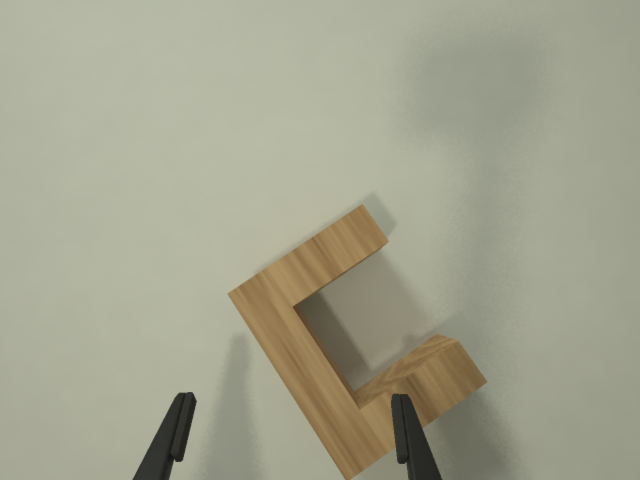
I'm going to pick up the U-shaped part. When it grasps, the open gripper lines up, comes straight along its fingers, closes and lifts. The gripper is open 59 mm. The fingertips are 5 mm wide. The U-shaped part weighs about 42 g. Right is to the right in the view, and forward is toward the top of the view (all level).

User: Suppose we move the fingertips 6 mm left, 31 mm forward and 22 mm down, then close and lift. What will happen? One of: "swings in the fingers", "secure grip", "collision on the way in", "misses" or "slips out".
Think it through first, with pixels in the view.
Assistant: Open fingertips: [199, 294] and [363, 295]
Their height above the table: 20 mm
Way in: clear.
The fingers overlap it by 17 mm from their tips.
Width at the pads: 29 mm
Once gripped, the pads press on it about 25° from head-on.
Weight: about 42 g
Center of mass: [340, 341]
The pads can hold that.
Answer: secure grip

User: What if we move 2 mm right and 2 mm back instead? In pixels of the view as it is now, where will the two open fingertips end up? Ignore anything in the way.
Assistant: [200, 402] and [396, 404]

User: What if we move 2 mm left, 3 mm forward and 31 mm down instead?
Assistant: [216, 368] and [374, 369]

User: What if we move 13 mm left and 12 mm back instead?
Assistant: [151, 438] and [349, 440]

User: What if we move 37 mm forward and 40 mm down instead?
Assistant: [228, 278] and [374, 279]

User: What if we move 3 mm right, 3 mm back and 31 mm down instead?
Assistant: [227, 386] and [386, 387]

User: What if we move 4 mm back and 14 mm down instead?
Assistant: [207, 399] and [385, 401]

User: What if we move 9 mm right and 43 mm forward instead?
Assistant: [228, 253] and [416, 254]
